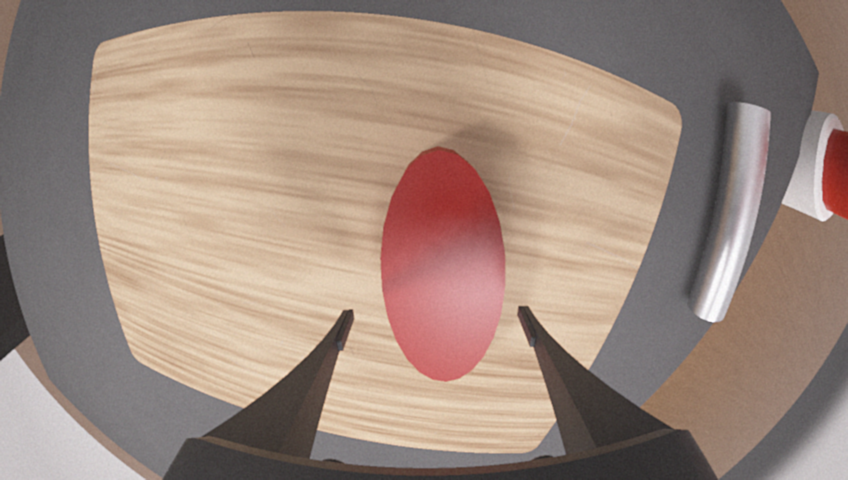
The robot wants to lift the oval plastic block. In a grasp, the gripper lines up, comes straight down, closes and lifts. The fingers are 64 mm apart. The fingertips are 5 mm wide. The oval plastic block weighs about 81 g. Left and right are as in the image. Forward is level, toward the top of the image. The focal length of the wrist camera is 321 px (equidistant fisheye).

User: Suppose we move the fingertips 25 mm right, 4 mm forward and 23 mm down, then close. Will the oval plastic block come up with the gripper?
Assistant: No

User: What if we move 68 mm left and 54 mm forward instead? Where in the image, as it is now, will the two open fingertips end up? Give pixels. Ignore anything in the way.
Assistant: (187, 185) and (328, 168)

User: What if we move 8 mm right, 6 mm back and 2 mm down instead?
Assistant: (375, 324) and (532, 320)
